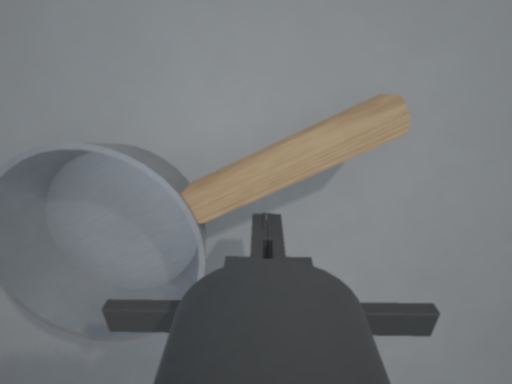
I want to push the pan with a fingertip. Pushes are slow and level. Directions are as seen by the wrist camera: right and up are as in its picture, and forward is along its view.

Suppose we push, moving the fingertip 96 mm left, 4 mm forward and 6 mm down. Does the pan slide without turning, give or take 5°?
Yes.
